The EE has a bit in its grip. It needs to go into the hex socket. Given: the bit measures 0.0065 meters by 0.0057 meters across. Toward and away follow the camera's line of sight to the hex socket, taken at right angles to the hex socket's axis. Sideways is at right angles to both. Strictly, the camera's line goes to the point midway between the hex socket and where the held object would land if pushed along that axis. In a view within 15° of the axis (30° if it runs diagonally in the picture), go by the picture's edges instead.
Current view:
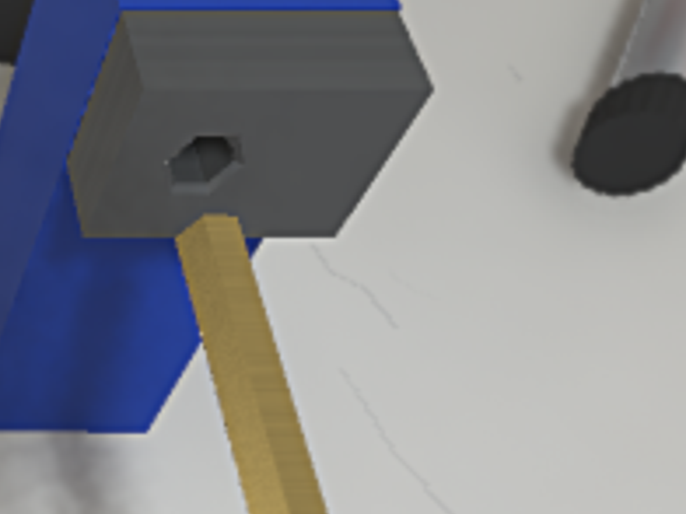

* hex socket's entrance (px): (203, 165)
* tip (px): (206, 235)
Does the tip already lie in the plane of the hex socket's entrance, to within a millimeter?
no
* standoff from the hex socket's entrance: 11.5 mm
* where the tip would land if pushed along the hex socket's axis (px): (184, 157)
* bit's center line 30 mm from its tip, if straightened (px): (277, 479)
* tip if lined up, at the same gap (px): (226, 244)
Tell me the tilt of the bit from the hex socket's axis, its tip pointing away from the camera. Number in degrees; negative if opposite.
0
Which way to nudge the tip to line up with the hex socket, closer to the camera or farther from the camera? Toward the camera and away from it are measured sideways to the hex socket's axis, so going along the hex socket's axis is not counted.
farther
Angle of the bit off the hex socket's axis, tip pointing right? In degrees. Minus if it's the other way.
0
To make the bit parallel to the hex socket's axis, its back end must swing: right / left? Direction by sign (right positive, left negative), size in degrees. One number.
0
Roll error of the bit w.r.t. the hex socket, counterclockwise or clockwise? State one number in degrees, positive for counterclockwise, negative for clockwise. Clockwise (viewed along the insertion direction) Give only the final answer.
0
